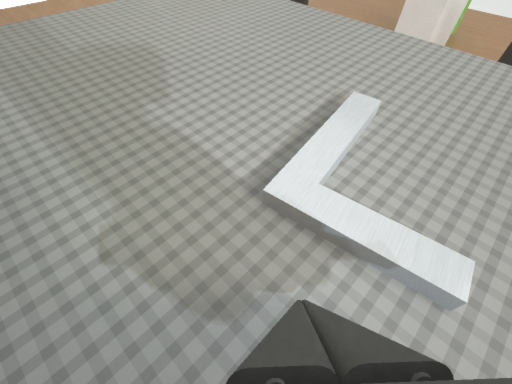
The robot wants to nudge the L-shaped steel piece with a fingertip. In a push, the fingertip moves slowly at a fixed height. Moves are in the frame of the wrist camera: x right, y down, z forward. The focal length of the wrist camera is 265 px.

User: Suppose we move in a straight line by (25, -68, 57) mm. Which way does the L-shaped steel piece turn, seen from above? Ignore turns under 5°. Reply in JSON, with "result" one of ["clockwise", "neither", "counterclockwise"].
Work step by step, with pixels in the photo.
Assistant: The push goes from (301, 304) to (325, 161).
In the photo, it goes mostly up.
The center of mass is at (344, 174).
The push's line passes left of the center of mass.
Pushing up, left of the center of mass, turns it clockwise.
Answer: {"result": "clockwise"}
